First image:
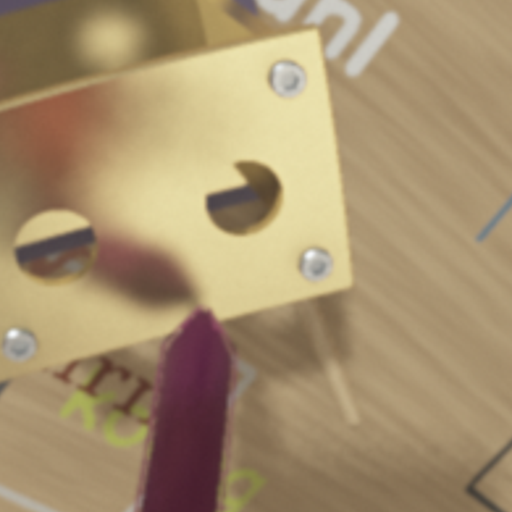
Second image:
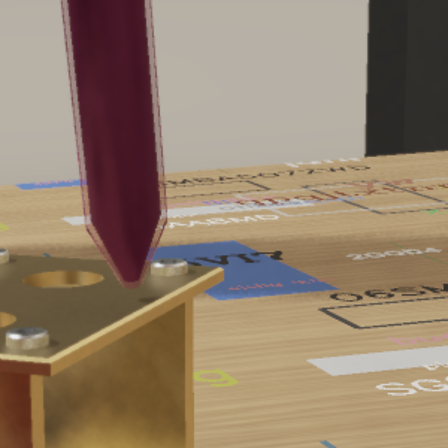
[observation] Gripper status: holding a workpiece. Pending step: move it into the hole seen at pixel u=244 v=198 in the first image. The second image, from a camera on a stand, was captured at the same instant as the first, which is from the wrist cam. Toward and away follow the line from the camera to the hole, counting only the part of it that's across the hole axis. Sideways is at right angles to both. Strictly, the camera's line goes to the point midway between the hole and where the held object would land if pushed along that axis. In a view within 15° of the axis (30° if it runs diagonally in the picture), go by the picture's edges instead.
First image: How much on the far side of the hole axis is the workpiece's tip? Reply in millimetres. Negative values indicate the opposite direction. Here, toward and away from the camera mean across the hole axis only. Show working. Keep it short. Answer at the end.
The first image: tip at [203, 312], hole at [244, 198]
The second image: tip at [131, 283], hole at [62, 279]
Let g be the gap along the axis, d the offset away from the first image's camera, and s the offset to the right in the first image
s ≈ -12.7 mm
In the first image it looks 8.4 mm out along the axis: 0.5 g + 0.86 d + 0.07 s = 8.4
In the second image it looks -0.8 mm out along the axis: 0.98 g - 0.02 d + 0.2 s = -0.8
Solving: g = 2.0 mm, d = 9.7 mm
Answer: 9.7
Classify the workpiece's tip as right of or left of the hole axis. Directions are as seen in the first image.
Left
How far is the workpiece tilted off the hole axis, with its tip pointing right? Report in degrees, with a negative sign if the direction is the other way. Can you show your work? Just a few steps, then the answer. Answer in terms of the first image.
Tip at [203, 312]
30 mm back along its center line: [183, 479]
If it were straight, that would be at [277, 448]
The difference has a component of 98.0 px left
At about 8.84 px/mm, that's 98.0 / 8.84 = 11.1 mm
Its tail end leans asin(11.1 / 30) = 22° that way, so its tip points right
Answer: 22
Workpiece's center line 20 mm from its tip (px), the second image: [118, 137]
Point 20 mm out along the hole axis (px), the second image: [58, 123]
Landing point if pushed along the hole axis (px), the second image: [132, 299]
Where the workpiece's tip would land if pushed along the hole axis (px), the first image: [199, 304]
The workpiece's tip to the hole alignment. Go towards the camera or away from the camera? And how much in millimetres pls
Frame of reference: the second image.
13.4 mm away
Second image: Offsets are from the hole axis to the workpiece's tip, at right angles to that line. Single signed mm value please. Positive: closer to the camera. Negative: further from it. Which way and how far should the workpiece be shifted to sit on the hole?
-13.4
